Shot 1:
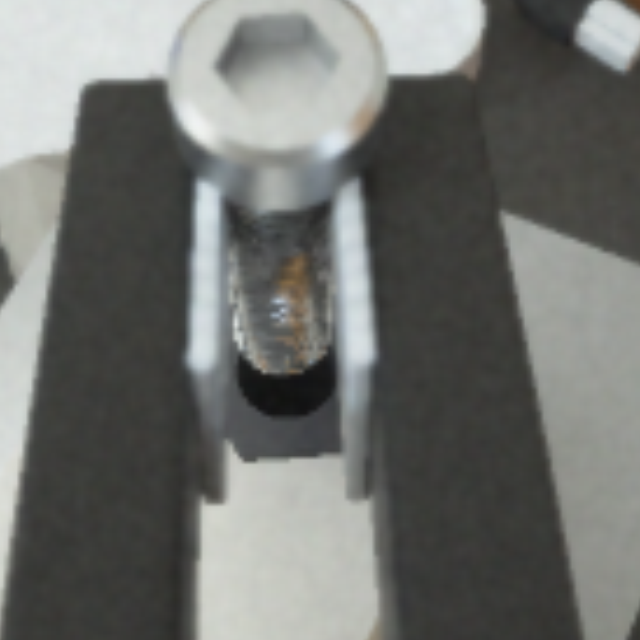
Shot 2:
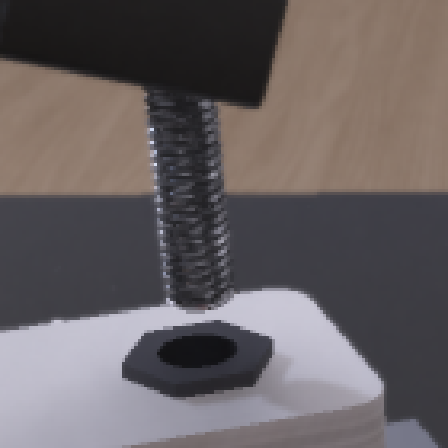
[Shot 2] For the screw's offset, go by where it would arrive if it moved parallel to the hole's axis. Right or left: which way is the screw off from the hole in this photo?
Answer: It's off to the right.
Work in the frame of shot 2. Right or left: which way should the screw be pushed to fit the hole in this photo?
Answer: It should be pushed to the left.
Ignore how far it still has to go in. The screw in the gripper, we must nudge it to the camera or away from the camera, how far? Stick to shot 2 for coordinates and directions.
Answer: To the camera, 0.8 mm.
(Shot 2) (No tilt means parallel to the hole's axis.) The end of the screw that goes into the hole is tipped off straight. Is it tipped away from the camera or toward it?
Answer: away
